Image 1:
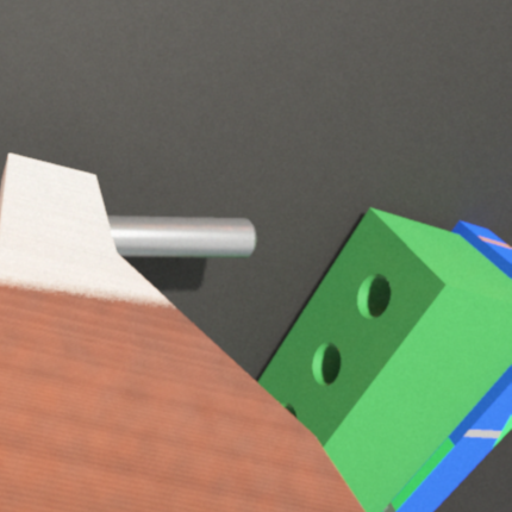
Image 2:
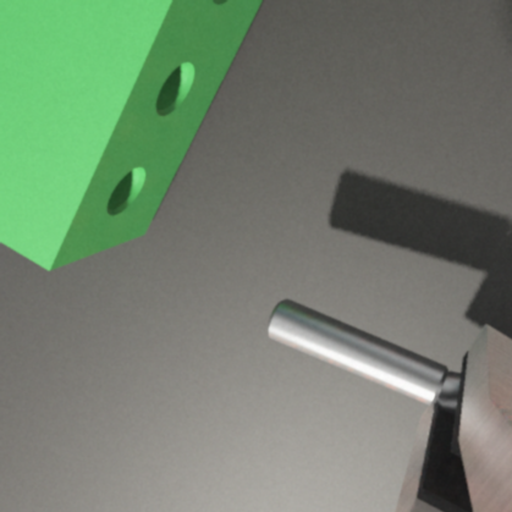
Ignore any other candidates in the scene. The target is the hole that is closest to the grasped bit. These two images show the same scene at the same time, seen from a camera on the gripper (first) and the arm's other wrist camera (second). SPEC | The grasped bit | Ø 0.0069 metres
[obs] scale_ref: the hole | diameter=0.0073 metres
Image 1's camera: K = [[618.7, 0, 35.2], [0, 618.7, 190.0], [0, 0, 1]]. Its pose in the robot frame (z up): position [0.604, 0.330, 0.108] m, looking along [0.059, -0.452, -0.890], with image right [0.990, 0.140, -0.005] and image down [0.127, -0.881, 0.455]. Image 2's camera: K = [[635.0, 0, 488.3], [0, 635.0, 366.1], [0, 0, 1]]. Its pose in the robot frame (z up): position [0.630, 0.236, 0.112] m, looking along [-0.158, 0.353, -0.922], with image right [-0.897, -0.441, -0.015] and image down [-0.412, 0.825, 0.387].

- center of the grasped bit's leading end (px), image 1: [249, 238]
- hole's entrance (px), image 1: [373, 296]
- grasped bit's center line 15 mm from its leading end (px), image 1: [164, 236]
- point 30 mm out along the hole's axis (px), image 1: [222, 253]
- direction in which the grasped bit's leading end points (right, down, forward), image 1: [0.99, 0.02, 0.11]
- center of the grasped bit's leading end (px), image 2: [275, 316]
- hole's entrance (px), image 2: [126, 191]
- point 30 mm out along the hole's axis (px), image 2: [304, 306]
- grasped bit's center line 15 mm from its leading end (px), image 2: [363, 353]
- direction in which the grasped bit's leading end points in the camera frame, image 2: [-0.92, -0.39, -0.04]
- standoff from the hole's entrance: 27.1 mm
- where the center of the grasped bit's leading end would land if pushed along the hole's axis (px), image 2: [115, 215]
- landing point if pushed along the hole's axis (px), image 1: [386, 277]
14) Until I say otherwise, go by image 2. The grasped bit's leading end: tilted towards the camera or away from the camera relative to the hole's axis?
away
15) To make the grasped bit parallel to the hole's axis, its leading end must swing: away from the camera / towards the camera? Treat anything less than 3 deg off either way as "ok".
towards
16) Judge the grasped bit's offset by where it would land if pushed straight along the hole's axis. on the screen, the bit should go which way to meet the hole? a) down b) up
b
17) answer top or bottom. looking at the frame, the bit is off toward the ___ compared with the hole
bottom
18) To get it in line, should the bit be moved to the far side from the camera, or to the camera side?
To the camera side, 1.8 mm.
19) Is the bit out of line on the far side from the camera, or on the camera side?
On the far side from the camera, 1.8 mm.
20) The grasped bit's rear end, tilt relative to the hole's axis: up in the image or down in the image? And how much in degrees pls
10 deg up
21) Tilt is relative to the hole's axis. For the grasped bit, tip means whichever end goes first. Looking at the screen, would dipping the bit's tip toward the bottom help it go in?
No
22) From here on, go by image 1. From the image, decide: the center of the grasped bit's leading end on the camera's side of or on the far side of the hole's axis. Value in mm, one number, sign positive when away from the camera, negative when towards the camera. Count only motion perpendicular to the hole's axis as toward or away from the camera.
-1.8
